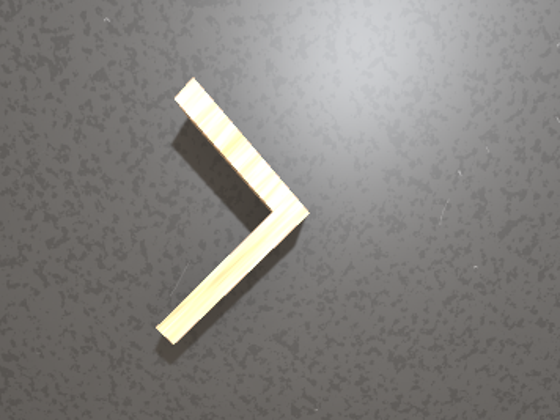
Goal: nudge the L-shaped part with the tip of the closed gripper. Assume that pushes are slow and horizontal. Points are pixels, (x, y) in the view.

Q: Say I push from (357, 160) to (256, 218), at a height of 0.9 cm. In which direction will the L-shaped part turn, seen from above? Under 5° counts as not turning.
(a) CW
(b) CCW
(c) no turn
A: c
